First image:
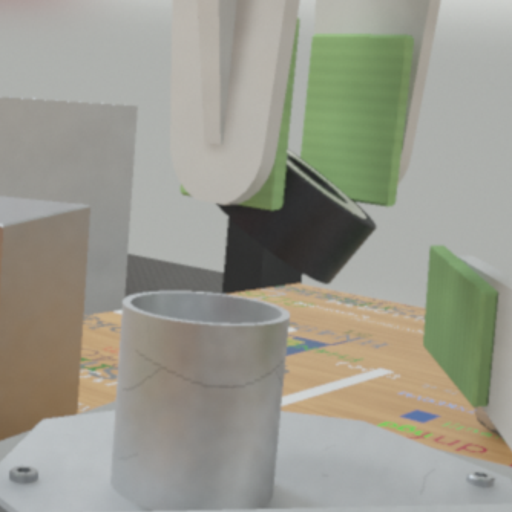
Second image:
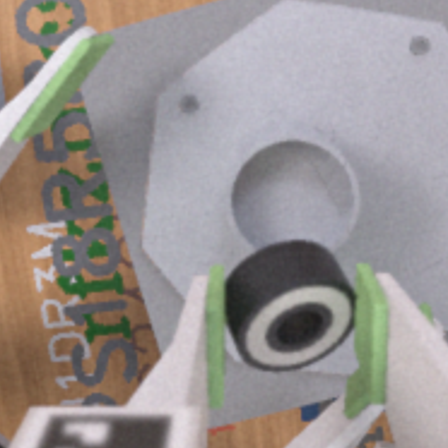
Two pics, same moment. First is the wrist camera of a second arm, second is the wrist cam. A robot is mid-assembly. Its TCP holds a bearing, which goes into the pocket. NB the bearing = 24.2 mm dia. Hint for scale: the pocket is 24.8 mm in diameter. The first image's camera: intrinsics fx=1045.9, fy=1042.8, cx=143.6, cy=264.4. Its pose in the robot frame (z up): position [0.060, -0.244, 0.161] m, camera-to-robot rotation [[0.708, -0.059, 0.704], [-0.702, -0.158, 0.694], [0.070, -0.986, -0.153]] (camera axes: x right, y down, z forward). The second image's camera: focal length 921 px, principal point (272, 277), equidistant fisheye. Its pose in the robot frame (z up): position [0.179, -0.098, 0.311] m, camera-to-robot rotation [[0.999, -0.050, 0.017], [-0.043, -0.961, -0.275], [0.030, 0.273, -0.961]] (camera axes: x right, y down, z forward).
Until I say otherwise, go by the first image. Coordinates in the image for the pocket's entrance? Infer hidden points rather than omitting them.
(206, 307)

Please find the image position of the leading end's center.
(266, 231)

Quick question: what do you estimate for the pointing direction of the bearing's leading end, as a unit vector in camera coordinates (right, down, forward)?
[-0.59, 0.76, 0.25]

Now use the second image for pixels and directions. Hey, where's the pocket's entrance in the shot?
(292, 201)

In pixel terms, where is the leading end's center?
(279, 288)

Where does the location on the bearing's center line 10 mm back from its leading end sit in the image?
(298, 325)

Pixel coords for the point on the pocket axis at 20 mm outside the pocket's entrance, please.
(298, 222)

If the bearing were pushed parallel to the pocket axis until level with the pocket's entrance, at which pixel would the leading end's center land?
(277, 268)

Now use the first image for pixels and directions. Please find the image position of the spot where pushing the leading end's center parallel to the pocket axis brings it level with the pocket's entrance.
(258, 326)

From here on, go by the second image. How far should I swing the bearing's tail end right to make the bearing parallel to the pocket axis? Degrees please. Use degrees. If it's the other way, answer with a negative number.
-18

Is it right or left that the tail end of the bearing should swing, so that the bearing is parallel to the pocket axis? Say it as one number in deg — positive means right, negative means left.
-18

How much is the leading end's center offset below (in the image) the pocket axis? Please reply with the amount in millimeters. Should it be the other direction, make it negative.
14

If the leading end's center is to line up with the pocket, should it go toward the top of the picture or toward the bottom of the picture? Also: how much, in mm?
Up, 14 mm

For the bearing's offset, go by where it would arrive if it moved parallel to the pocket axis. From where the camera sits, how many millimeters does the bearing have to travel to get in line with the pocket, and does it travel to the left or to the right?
3 mm, to the right

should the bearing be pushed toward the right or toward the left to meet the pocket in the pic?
toward the right

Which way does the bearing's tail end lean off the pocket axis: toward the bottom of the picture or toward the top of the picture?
Down

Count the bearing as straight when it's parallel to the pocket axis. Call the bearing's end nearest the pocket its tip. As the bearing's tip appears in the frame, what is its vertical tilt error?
Tip tilted up

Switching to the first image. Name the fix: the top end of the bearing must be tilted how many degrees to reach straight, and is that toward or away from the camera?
5 degrees away from the camera

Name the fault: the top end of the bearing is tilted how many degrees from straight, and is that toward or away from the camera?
5 degrees toward the camera
